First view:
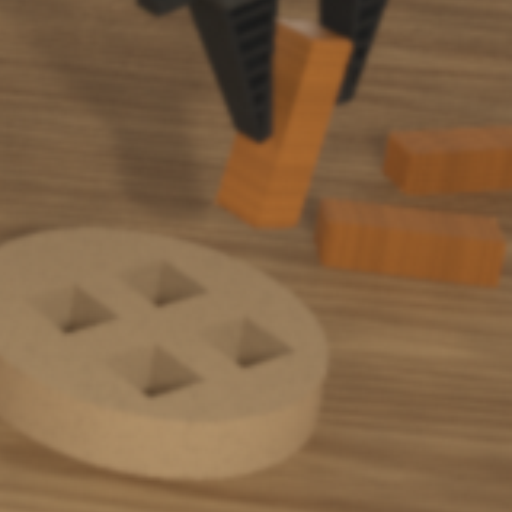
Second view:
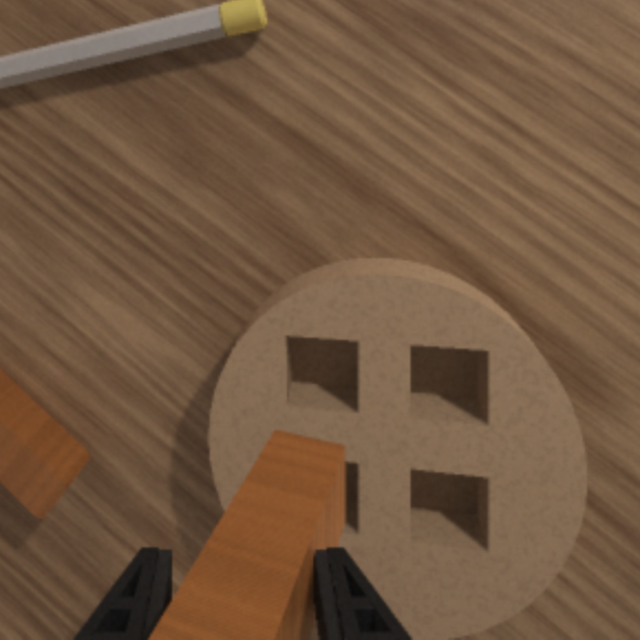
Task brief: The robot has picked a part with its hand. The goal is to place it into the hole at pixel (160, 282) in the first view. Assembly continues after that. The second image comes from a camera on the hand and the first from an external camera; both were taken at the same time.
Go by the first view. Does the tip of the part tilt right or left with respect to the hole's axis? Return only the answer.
left
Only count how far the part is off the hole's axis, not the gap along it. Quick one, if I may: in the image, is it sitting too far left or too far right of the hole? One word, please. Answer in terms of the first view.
right
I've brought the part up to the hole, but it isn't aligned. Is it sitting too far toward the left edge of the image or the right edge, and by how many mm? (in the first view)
The right edge, 23 mm
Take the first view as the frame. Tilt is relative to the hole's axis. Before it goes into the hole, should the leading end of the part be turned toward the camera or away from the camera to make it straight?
away
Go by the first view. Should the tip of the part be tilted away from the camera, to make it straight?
Yes
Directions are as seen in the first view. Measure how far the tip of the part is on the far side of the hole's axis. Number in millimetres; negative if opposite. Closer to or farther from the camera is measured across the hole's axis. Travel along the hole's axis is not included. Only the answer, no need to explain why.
-20
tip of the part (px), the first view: (254, 216)
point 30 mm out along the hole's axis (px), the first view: (174, 191)
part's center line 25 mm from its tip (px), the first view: (280, 133)
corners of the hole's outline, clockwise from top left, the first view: (111, 273), (162, 259), (210, 291), (158, 307)
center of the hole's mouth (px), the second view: (322, 494)
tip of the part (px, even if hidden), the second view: (310, 470)
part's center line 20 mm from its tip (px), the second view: (282, 535)
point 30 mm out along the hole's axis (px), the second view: (315, 581)
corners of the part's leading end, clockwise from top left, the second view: (280, 432), (342, 446), (342, 510), (280, 494)
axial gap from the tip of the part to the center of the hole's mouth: 37 mm
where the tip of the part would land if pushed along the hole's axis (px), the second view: (319, 388)
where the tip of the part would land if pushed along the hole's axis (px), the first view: (235, 333)
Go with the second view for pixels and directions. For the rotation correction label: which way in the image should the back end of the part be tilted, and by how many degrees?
Right, 11°
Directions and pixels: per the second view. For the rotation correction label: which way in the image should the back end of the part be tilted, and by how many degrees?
Right, 11°
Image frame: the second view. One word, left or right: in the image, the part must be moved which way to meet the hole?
right
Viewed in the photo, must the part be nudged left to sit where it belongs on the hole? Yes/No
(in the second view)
No
